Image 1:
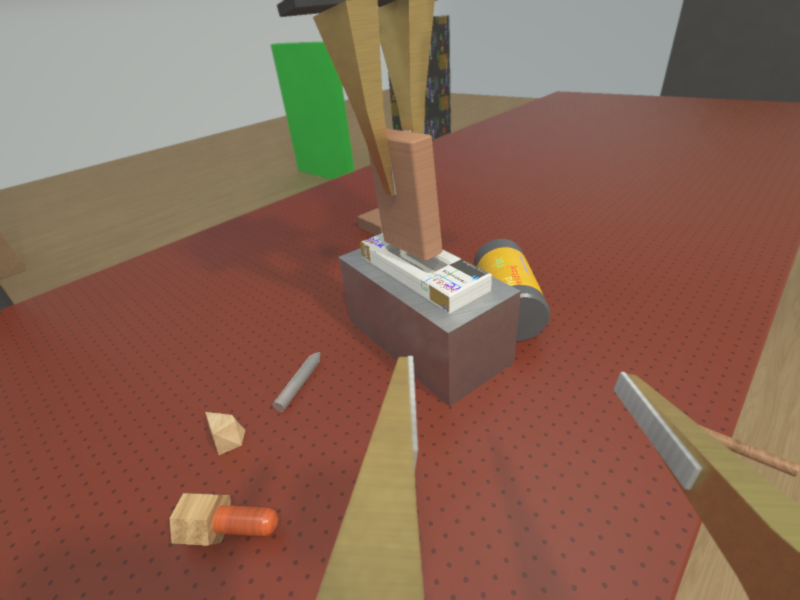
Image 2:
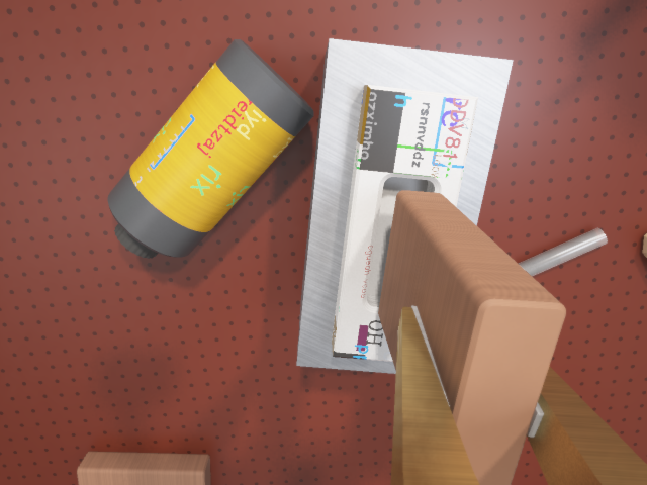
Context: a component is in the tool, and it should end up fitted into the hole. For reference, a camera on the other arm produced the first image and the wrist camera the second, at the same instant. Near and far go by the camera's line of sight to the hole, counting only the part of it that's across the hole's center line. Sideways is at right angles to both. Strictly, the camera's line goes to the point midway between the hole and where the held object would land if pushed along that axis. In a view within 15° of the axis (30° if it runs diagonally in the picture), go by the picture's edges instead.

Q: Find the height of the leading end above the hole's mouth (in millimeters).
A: 7.3 mm

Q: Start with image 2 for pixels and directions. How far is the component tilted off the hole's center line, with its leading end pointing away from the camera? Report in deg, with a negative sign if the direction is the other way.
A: -3

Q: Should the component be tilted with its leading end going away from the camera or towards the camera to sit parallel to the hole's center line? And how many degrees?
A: Away, 3 degrees

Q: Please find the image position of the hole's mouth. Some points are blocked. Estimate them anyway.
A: [400, 247]

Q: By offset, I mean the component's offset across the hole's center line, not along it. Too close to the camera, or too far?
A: Too far.

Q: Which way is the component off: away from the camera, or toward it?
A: away

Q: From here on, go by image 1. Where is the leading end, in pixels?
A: [412, 247]

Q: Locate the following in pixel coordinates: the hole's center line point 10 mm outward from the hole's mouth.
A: [415, 243]

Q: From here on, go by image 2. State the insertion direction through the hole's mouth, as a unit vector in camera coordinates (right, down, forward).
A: [-0.02, -0.32, 0.95]

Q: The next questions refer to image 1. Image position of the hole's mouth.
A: [416, 254]

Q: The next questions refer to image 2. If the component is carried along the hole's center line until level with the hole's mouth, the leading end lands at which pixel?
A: [405, 251]

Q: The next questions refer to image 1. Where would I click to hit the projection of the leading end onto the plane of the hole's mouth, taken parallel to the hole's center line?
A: [412, 255]

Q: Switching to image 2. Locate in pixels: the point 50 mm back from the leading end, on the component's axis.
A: [449, 329]

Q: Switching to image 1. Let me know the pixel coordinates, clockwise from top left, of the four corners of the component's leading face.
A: [384, 241], [400, 234], [442, 252], [425, 261]

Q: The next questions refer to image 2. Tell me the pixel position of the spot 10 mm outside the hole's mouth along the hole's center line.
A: [405, 256]

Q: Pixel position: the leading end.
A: [409, 258]
